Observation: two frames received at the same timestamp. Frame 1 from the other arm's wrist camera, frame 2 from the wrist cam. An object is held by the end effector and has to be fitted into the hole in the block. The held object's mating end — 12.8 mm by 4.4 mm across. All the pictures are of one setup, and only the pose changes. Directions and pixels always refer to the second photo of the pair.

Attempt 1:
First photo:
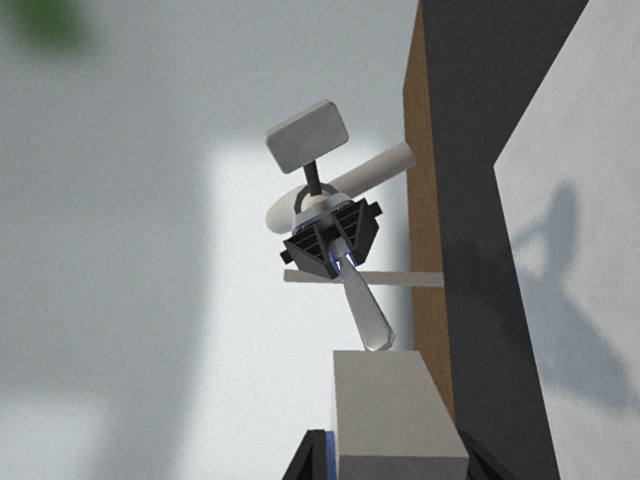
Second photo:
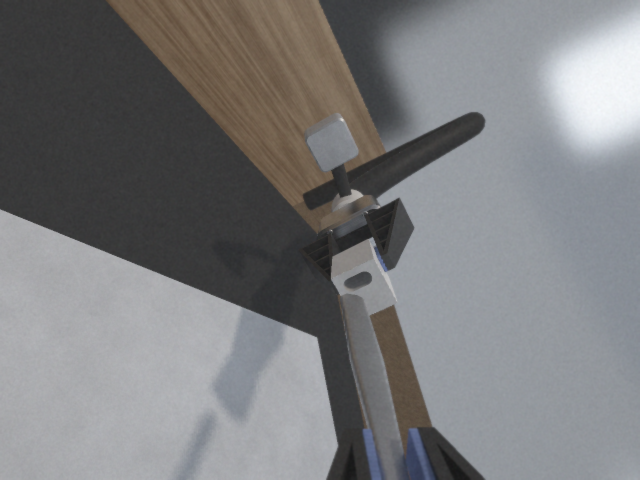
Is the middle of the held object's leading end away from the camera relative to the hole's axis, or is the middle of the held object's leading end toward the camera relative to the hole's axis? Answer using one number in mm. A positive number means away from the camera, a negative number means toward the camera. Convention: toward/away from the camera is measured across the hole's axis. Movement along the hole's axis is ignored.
2.1
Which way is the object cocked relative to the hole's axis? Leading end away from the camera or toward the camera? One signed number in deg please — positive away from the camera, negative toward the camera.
0
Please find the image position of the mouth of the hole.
(357, 281)

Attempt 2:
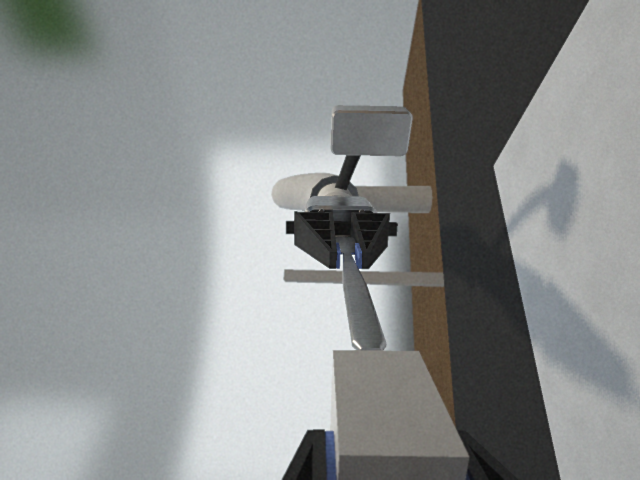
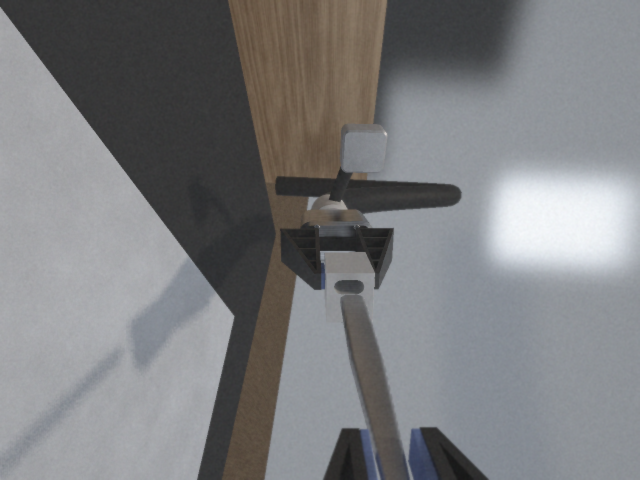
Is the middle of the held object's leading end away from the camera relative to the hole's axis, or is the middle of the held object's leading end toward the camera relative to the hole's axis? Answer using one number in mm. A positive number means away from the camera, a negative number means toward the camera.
0.0
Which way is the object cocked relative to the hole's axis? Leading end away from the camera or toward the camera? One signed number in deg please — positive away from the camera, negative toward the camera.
0
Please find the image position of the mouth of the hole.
(349, 287)

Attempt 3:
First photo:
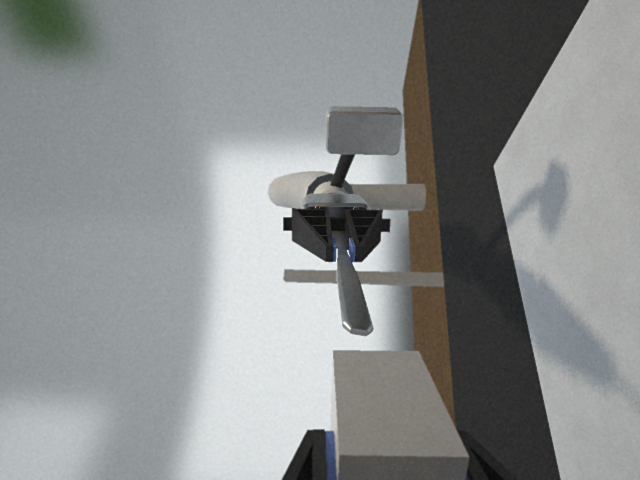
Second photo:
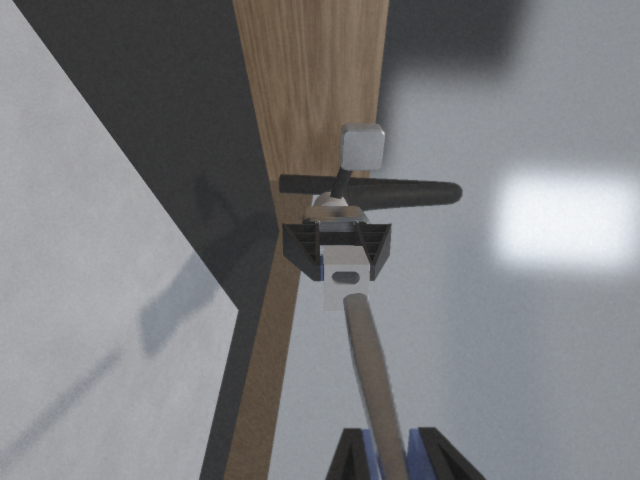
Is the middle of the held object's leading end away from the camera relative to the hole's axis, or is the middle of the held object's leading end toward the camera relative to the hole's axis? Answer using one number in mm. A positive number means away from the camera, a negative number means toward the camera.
0.6
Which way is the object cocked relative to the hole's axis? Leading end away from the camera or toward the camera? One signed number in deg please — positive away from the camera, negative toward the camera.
0
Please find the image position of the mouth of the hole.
(345, 278)

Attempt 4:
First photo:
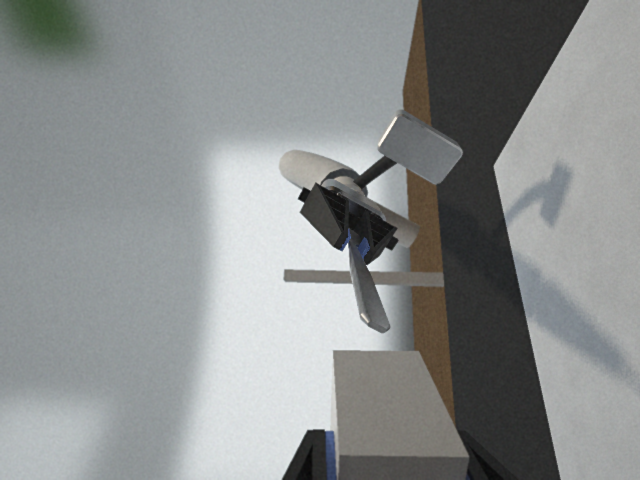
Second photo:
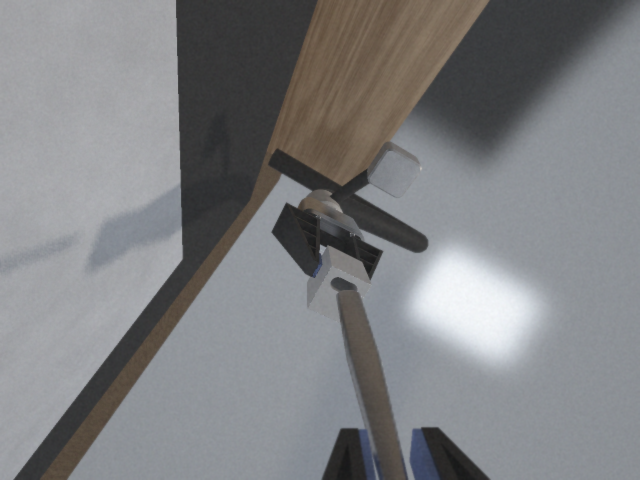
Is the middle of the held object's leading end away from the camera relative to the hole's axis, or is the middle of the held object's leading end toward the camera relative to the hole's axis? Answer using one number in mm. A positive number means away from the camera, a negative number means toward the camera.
-5.8
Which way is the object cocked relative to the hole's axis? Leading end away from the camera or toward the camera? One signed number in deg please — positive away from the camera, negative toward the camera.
0
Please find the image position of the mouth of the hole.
(343, 286)
